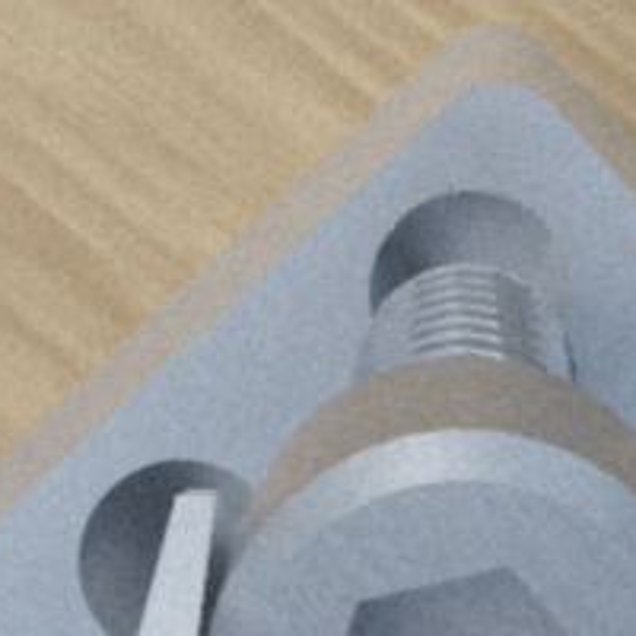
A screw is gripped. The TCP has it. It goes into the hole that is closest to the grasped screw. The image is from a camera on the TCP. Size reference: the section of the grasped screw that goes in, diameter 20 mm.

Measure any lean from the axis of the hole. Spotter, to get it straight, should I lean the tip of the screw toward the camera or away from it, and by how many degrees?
Toward the camera, 2°
